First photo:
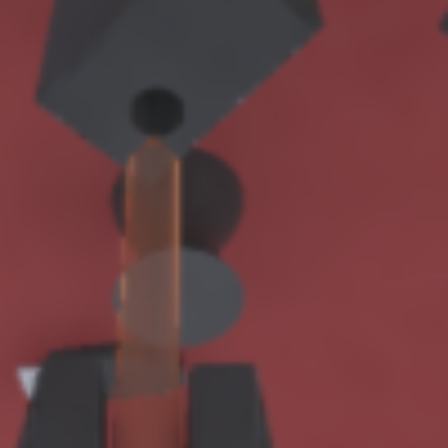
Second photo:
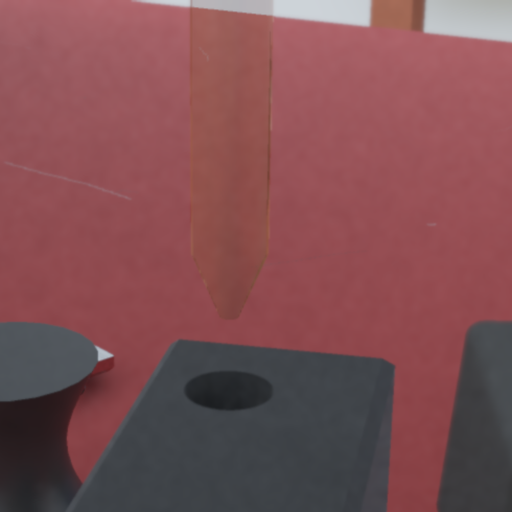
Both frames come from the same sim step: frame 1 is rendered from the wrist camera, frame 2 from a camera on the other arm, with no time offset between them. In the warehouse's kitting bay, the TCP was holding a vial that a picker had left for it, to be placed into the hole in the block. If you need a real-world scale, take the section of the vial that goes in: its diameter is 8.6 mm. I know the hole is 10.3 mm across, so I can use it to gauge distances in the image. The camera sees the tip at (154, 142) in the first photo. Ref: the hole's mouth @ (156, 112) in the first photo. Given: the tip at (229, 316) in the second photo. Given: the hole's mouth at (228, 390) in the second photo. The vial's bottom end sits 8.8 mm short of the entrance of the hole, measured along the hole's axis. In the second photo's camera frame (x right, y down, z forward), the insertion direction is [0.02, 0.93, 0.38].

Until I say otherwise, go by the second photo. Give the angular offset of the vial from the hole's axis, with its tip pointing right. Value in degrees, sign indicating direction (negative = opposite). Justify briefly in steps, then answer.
Tip at (229, 316)
30 mm back along its center line: (231, 50)
If it were straight, that would be at (230, 51)
The difference has a component of 0.6 px right
At about 9.63 px/mm, that's 0.6 / 9.63 = 0.1 mm
Its rear end leans asin(0.1 / 30) = 0° that way
So: 0

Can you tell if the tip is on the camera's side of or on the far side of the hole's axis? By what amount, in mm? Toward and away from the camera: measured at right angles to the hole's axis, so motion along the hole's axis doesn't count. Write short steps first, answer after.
The second photo: tip at (229, 316), hole at (228, 390)
The first photo: tip at (154, 142), hole at (156, 112)
Let g be the gap along the axis, d the offset away from the second photo's camera, and s the offset to the right in the second photo
s ≈ 0.0 mm
In the second photo it looks 8.3 mm out along the axis: 0.9 g + 0.44 d = 8.3
In the first photo it looks -0.4 mm across the axis (right is positive): -0.49 d - 0.87 s = -0.4
Solving: g = 8.8 mm, d = 0.8 mm
So: 0.8 mm to the far side
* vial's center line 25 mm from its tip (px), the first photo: (152, 229)
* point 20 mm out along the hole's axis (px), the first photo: (156, 175)
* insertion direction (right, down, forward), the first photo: [0.04, -0.53, 0.85]
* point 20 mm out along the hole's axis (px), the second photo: (229, 225)
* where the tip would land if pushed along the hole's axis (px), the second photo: (228, 386)
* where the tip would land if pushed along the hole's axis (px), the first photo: (154, 115)

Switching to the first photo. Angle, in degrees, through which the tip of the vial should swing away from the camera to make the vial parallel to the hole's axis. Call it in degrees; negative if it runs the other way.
0
